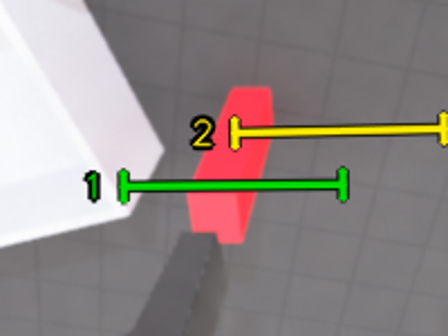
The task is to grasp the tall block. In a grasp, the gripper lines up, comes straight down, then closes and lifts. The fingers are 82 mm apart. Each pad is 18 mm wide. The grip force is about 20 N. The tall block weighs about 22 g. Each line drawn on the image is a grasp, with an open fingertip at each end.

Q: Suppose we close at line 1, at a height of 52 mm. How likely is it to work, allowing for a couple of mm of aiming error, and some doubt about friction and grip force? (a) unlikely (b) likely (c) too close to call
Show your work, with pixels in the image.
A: Open fingertips: (123, 186) and (342, 184)
Way in: clear.
The fingers overlap it by 22 mm from their tips.
Width at the pads: 16 mm
Once gripped, the pads press on it head-on.
Weight: about 22 g
Center of mass: (236, 156), 4 mm horizontally from the middle of where it's gripped
The pads can hold that.
Answer: b
